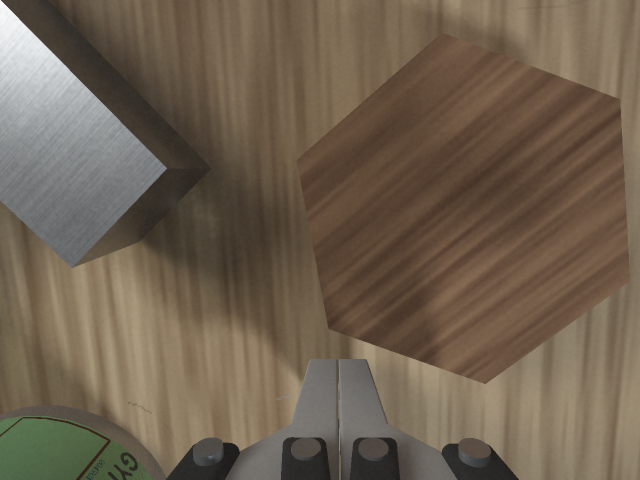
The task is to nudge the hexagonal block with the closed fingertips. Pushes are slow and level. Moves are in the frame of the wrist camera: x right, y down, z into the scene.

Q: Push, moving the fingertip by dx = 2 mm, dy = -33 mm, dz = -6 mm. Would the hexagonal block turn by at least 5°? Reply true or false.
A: true
